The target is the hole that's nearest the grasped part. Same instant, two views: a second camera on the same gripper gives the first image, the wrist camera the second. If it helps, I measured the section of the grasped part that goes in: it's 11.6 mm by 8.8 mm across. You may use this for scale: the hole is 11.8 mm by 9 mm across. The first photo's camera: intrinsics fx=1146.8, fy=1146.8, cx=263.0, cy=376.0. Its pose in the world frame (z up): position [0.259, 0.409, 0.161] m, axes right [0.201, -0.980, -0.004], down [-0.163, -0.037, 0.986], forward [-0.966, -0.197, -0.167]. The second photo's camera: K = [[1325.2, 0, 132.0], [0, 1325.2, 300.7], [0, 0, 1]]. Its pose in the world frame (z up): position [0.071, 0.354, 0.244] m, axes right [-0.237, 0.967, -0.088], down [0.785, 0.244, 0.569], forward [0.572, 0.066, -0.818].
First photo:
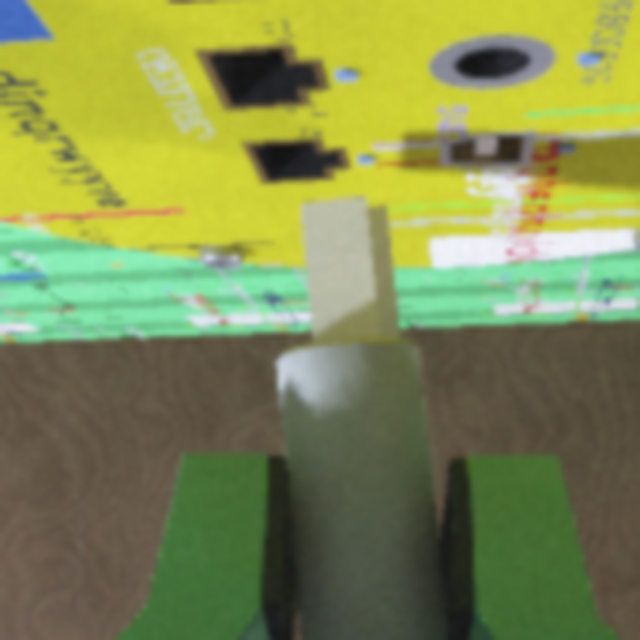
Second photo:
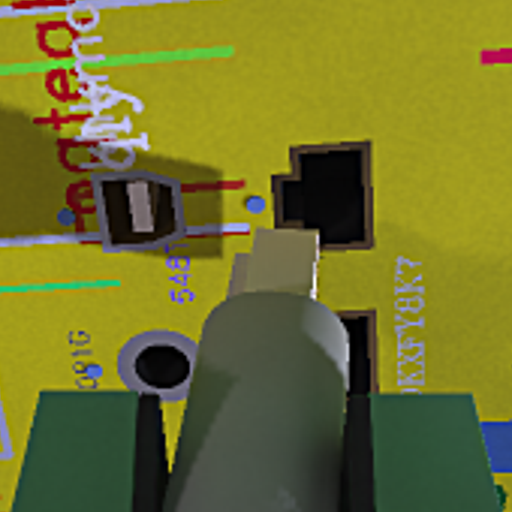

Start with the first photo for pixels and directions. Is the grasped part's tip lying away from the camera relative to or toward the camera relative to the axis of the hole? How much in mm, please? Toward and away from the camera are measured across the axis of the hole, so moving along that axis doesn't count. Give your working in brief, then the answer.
The first photo: tip at (334, 215), hole at (290, 161)
The second photo: tip at (286, 273), hole at (332, 198)
Let g be the gap along the axis, d the offset away from the first photo's camera, and s the offset to the right in the first photo
s ≈ 4.8 mm
In the first photo it looks 5.6 mm out along the axis: 0.94 g + 0.35 d - 0.01 s = 5.6
In the second photo it looks 7.7 mm out along the axis: 0.51 g - 0.85 d - 0.12 s = 7.7
Solving: g = 7.9 mm, d = -5.0 mm
So: toward, 5.0 mm
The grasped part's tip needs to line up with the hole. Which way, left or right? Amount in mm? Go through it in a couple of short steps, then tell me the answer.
Tip at (334, 215), hole at (290, 161)
Gap along the axis ≈ 7.9 mm
Pushed straight in, it lands at (333, 144)
Its miss has a component of 43.9 px right
Scale that way ≈ 9.19 px/mm
Offset = 43.9 / 9.19 = 4.8 mm
So: left, 4.8 mm
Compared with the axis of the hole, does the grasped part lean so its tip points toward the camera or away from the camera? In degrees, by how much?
away, 1 degree
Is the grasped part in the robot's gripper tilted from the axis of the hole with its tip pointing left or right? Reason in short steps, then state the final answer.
Tip at (334, 215)
30 mm back along its center line: (361, 499)
If it were straight, that would be at (336, 501)
The difference has a component of 25.2 px right
At about 9.92 px/mm, that's 25.2 / 9.92 = 2.5 mm
Its back end leans asin(2.5 / 30) = 5° that way, so its tip points left
So: left
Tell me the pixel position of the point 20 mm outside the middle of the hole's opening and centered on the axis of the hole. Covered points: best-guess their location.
(290, 338)
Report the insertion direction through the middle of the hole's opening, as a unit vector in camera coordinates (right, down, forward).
[0.00, -0.99, 0.17]
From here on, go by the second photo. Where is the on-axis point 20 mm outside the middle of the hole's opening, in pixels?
(339, 302)
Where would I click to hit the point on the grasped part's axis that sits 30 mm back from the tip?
(260, 460)
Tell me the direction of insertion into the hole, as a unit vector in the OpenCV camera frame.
[0.09, -0.57, 0.82]
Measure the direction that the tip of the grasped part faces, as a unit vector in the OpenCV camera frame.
[0.17, -0.57, 0.80]
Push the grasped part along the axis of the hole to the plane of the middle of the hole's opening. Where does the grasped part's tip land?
(286, 235)
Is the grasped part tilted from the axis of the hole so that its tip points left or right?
right
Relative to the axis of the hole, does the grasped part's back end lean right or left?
left
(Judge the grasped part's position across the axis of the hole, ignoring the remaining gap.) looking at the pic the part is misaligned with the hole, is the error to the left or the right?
to the left
